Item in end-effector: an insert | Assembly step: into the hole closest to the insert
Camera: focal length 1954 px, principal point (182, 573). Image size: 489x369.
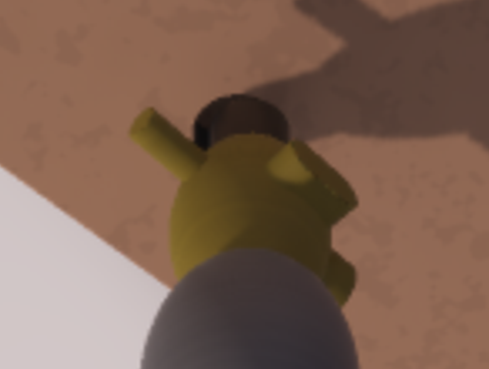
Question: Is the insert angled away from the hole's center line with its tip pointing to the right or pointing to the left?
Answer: right

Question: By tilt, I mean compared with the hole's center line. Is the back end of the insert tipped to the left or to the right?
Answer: left

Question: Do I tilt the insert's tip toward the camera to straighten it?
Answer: Yes.

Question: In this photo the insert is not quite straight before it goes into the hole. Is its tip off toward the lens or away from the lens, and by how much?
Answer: Away from the lens, 5°

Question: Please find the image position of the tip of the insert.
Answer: (249, 132)

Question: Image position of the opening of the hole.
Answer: (236, 132)

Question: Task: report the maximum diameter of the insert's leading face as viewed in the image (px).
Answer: 80 px

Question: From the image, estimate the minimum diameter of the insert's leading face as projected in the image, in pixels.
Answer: 70 px

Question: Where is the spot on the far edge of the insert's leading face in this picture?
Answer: (253, 167)

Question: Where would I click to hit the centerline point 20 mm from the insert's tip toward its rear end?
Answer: (249, 272)

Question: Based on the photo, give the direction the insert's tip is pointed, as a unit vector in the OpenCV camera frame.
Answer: [0.03, -0.68, 0.73]

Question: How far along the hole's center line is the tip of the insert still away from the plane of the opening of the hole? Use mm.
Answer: 2 mm

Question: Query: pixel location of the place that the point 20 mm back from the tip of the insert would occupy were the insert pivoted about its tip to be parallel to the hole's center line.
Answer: (266, 288)

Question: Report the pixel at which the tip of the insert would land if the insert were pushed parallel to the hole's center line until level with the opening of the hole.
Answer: (248, 121)

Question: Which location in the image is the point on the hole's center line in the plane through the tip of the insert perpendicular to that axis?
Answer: (237, 143)
